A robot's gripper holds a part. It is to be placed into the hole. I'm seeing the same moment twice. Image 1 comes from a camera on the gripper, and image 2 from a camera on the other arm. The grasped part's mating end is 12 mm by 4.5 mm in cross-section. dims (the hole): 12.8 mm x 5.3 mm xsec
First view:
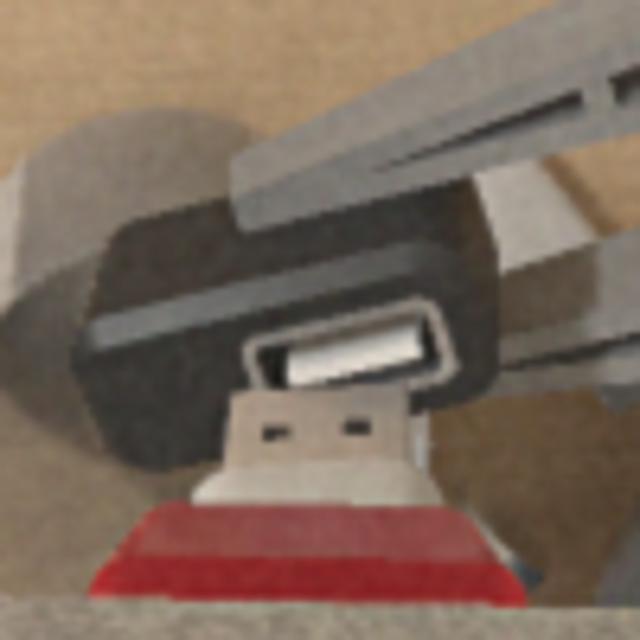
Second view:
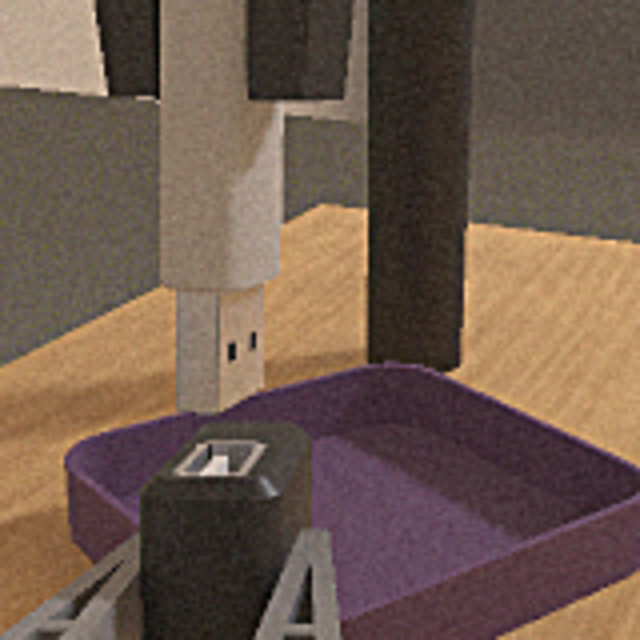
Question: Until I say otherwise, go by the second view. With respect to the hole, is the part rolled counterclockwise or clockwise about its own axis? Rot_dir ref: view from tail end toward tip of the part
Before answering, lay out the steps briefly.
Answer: Across its tip, its midline runs from (200, 397) to (241, 401)
Matched to the hole, that would run from (198, 398) to (243, 400)
So it's rolled about 13° clockwise
So: Clockwise
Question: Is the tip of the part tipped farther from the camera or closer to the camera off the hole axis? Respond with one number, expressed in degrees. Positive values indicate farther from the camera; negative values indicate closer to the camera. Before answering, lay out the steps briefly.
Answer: If it were straight, the part would be seen about 79° from end-on
It's seen about 76° from end-on
Its tail end leans 79 - 76 = 3° closer to the camera, so its tip points farther from the camera
So: 3
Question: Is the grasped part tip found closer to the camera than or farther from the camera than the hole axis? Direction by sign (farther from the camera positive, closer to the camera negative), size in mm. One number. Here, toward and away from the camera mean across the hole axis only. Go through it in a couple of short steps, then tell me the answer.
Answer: The second view: tip at (220, 399), hole at (222, 458)
The first view: tip at (322, 414), hole at (348, 359)
Let g be the gap along the axis, d the offset away from the second view's camera, and s the offset to the right in the second view
s ≈ -0.1 mm
In the second view it looks 5.9 mm out along the axis: 0.97 g + 0.23 d = 5.9
In the first view it looks -1.4 mm across the axis (right is positive): -0.83 d - 0.56 s = -1.4
Solving: g = 5.7 mm, d = 1.8 mm
So: 1.8
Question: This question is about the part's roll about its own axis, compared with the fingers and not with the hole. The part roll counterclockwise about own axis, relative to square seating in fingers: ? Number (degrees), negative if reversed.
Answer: 6
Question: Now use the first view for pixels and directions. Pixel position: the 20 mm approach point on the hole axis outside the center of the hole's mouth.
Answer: (328, 534)
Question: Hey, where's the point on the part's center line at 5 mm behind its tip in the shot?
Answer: (320, 454)
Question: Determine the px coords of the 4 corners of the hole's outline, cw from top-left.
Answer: (251, 348), (424, 307), (446, 370), (275, 410)
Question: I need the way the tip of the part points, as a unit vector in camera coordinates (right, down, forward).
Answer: [0.06, -0.32, 0.95]
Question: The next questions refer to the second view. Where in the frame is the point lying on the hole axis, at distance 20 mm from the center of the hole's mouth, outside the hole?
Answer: (220, 258)
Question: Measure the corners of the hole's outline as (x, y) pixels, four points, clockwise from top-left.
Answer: (208, 444), (258, 445), (237, 474), (181, 473)
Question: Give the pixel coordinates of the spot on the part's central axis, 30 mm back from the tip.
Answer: (224, 95)
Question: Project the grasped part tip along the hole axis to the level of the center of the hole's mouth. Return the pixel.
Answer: (221, 454)
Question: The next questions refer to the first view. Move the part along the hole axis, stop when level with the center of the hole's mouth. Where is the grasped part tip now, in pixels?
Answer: (328, 369)
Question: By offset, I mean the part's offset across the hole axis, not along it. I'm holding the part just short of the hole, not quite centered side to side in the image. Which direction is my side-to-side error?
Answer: Leftward.
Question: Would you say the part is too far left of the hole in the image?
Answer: Yes
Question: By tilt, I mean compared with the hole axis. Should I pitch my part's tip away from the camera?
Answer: No.
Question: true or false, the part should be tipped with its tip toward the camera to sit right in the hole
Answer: true
